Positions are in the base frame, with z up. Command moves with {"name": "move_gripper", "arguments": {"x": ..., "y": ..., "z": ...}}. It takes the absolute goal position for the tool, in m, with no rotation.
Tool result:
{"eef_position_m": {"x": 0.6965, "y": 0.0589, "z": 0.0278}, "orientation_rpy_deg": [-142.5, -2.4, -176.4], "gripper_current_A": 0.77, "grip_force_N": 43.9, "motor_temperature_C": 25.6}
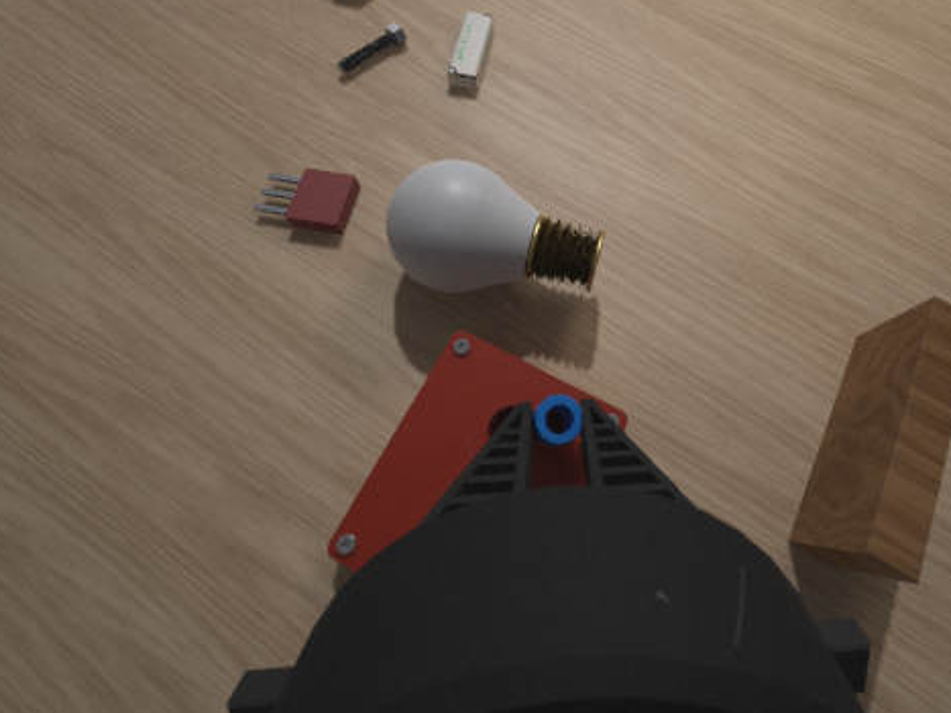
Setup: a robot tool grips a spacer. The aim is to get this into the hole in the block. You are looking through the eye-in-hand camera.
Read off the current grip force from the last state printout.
43.9 N

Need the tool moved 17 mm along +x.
{"name": "move_gripper", "arguments": {"x": 0.7135, "y": 0.0589, "z": 0.0278}}
